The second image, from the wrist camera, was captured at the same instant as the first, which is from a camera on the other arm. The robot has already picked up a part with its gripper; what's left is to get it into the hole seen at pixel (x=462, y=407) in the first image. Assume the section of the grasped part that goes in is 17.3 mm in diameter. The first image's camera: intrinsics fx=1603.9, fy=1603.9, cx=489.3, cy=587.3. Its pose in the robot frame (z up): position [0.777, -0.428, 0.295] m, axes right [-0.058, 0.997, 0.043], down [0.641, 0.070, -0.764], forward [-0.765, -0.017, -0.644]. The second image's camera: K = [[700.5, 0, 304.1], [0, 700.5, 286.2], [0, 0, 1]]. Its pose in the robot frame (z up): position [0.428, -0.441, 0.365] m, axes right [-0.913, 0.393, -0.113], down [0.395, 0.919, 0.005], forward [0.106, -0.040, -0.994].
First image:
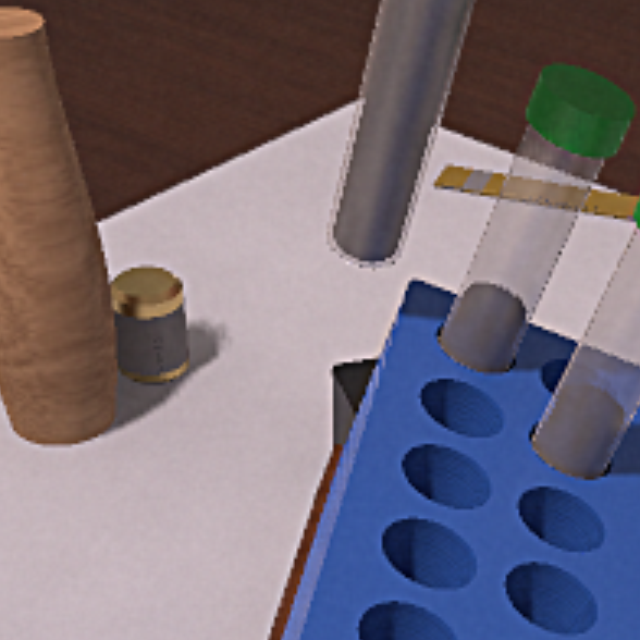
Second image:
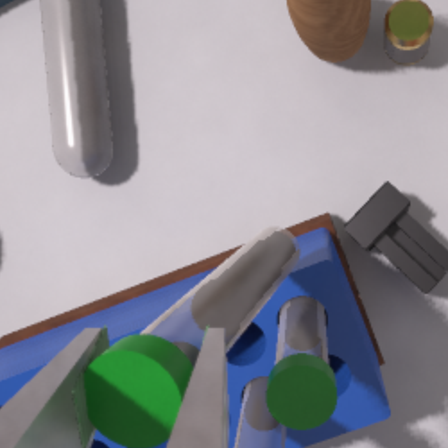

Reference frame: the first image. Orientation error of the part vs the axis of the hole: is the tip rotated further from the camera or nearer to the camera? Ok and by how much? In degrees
Further, 11°
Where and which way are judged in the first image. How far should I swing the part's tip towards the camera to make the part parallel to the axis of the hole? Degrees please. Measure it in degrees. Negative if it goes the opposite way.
11
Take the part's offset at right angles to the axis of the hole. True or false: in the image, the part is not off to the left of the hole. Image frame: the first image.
False
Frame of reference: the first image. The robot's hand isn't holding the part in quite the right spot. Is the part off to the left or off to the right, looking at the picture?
It's off to the left.
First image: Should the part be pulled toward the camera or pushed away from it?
pulled
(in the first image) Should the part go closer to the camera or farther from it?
Closer
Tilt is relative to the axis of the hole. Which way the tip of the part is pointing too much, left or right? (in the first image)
It points too much to the right.
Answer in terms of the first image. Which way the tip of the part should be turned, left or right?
It should be turned to the left.
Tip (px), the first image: (364, 244)
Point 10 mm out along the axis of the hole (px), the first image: (478, 371)
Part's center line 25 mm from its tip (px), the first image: (387, 154)
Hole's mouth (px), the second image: (240, 342)
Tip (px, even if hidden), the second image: (276, 250)
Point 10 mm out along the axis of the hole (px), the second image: (238, 352)
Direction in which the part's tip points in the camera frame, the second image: [0.20, -0.29, 0.94]
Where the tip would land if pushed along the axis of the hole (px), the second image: (277, 241)
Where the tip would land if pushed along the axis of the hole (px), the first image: (347, 290)
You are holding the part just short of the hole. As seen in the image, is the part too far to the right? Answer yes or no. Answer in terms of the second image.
Yes
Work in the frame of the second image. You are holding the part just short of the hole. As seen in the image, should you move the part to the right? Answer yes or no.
No
